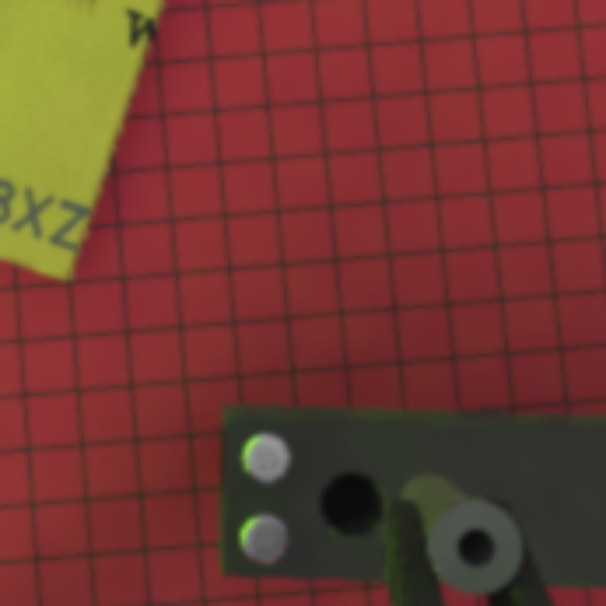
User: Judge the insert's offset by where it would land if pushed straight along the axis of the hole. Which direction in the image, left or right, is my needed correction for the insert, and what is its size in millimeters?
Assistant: Left, 7.5 mm
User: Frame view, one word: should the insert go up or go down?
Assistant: down
